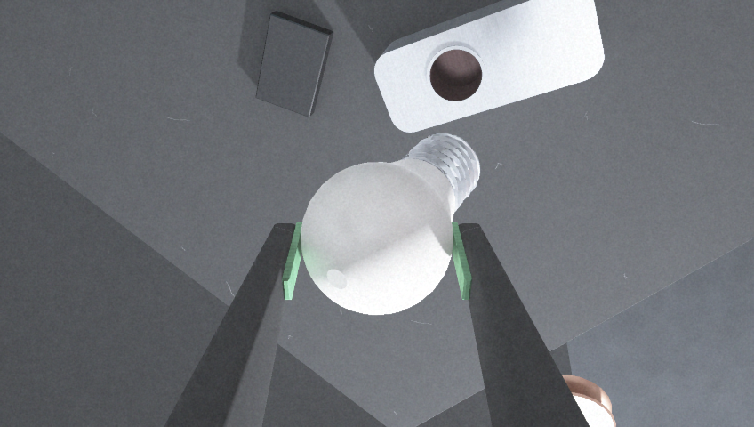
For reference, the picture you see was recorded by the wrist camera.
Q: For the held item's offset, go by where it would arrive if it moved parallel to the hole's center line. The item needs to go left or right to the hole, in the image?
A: Left
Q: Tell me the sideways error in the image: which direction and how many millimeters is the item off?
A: Right, 4.3 mm
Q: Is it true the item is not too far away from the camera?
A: No
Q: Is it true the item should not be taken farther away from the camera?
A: Yes
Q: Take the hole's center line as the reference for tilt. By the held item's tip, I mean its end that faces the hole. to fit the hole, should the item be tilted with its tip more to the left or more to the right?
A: left
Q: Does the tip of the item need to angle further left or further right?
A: Further left
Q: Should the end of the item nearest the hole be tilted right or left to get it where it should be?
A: left
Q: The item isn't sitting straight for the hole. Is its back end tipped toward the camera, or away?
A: Away
